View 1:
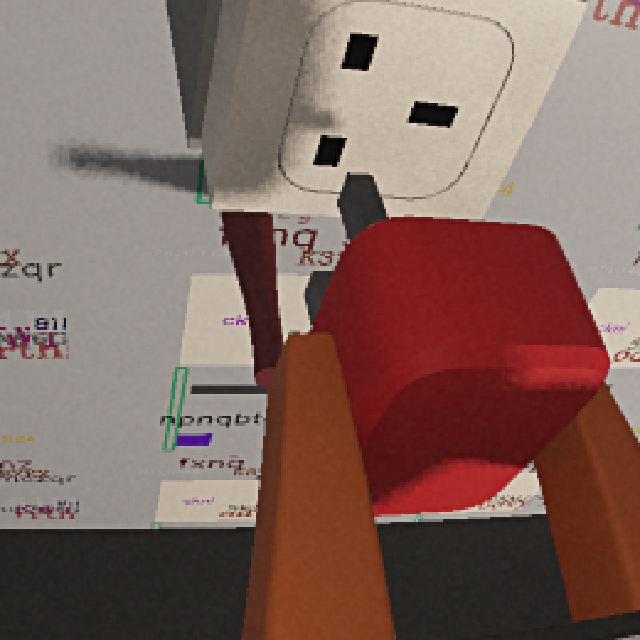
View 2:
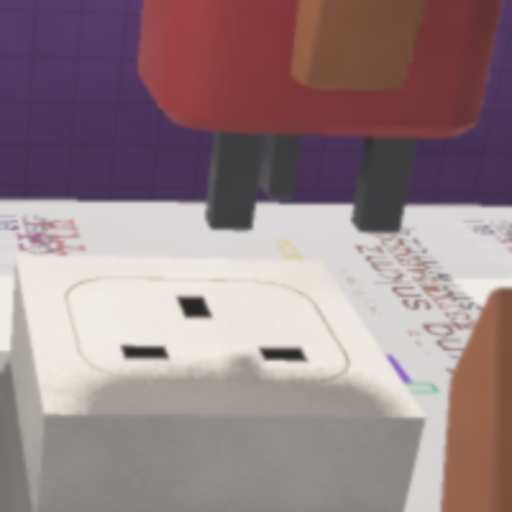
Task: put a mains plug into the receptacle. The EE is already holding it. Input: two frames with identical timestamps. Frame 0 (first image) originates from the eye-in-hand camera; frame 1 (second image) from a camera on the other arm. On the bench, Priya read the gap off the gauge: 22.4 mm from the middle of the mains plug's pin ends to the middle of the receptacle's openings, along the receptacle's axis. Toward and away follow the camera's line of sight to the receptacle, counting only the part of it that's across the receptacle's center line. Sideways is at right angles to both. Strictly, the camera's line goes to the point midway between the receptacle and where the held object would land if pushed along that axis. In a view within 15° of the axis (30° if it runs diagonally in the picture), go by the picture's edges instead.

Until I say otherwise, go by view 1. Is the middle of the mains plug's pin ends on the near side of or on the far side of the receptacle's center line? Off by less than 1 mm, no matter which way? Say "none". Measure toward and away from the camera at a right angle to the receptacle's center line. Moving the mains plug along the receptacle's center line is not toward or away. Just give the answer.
far side
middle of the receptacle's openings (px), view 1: x=394, y=109
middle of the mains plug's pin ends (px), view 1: x=389, y=238
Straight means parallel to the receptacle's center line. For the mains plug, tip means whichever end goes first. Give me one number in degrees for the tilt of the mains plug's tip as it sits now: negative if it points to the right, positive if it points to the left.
+2°
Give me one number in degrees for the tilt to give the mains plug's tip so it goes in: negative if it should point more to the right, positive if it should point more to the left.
-2°
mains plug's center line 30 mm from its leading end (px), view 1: x=439, y=397
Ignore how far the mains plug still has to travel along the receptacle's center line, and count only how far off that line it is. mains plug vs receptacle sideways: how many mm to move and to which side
9 mm, right
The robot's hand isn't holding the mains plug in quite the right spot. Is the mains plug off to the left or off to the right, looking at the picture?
It's off to the left.
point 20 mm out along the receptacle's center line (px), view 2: x=218, y=210
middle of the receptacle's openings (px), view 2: x=202, y=326
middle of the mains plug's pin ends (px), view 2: x=285, y=207
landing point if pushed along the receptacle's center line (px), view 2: x=264, y=339
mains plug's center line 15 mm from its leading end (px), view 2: x=299, y=109
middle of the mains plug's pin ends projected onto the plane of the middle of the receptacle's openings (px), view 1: x=359, y=146
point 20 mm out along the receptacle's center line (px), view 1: x=427, y=189
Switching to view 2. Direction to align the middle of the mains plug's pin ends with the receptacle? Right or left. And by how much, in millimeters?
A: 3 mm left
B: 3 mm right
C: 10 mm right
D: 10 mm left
D
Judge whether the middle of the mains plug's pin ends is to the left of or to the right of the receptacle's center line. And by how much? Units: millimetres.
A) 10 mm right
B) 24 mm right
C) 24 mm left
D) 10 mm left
A
